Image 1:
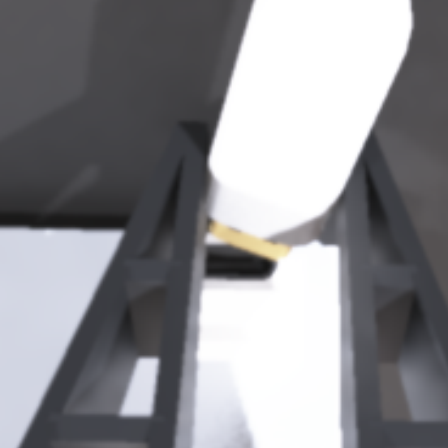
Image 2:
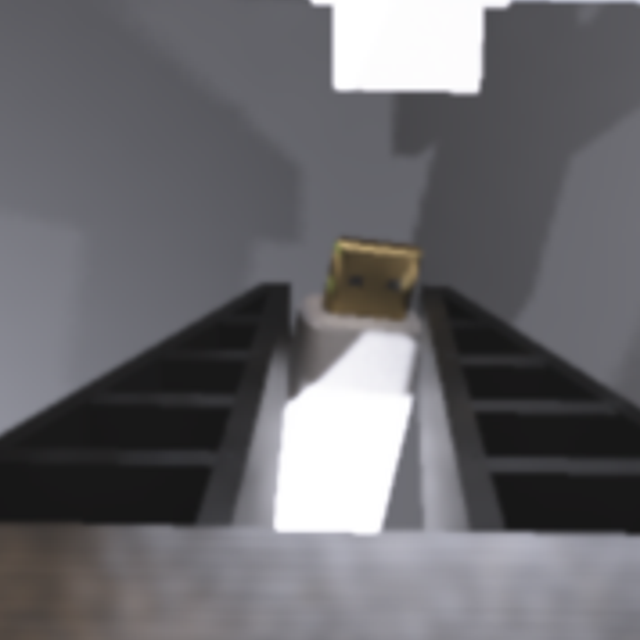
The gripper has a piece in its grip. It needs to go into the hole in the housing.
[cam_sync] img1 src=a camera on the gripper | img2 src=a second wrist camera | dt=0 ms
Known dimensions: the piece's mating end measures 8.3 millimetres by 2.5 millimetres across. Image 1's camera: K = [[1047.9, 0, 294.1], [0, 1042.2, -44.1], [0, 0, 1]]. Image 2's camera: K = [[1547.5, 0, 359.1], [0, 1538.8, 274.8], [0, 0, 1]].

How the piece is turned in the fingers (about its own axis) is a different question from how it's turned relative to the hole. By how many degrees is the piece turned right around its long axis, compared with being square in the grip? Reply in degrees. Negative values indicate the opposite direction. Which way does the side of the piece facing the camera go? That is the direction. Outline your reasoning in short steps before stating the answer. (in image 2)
Across its tip, its midline runs from [336, 239] to [422, 249]
Square in the fingers, that would run from [335, 235] to [423, 253]
So it's rolled about 14° right
Answer: 14
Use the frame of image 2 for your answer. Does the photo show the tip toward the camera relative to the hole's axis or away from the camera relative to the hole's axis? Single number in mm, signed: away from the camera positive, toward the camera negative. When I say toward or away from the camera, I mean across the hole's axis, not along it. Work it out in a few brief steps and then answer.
Image 2: tip at [379, 244], hole at [406, 80]
Image 1: tip at [250, 240], hole at [233, 262]
Let g be the gap along the axis, d the offset away from image 2's camera, and s the offset to the right in image 2
s ≈ -2.0 mm
In image 2 it looks 14.9 mm out along the axis: 0.97 g - 0.23 d = 14.9
In image 1 it looks 2.0 mm out along the axis: 0.49 g + 0.87 d + 0.04 s = 2.0
Solving: g = 14.1 mm, d = -5.5 mm
Answer: -5.5
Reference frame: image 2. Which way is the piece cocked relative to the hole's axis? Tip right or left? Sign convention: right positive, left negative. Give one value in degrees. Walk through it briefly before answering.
Tip at [379, 244]
20 mm back along its center line: [335, 437]
If it were straight, that would be at [374, 441]
The difference has a component of 39.3 px left
At about 10.49 px/mm, that's 39.3 / 10.49 = 3.7 mm
Its rear end leans asin(3.7 / 20) = 11° that way, so its tip points right
Answer: 11
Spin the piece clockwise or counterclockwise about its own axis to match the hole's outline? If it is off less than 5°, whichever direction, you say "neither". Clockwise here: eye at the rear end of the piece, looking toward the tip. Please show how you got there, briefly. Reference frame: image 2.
Across its tip, its midline runs from [336, 239] to [422, 249]
Matched to the hole, that would run from [335, 235] to [423, 253]
So it's rolled about 14° clockwise
Answer: Counterclockwise
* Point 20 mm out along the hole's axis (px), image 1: [230, 158]
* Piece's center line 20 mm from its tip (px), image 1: [294, 120]
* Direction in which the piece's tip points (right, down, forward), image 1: [-0.22, 0.70, 0.69]
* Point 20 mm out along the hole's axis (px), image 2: [399, 284]
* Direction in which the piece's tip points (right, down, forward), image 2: [0.21, -0.92, -0.34]
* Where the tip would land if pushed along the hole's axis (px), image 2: [383, 93]
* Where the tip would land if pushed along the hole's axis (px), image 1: [250, 308]
